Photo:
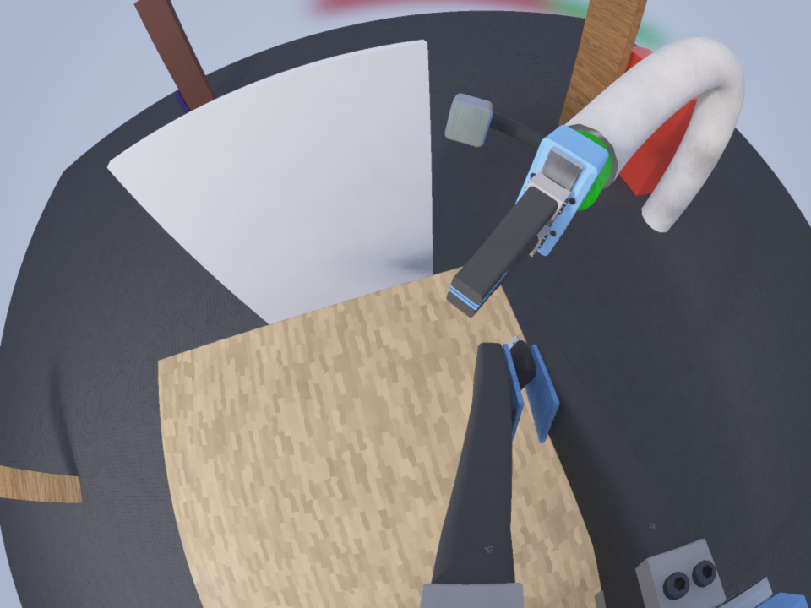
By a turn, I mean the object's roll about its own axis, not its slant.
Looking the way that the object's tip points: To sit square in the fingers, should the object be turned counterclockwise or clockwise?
Counterclockwise
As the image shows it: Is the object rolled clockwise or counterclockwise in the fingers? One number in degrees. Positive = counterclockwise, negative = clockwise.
-31.4
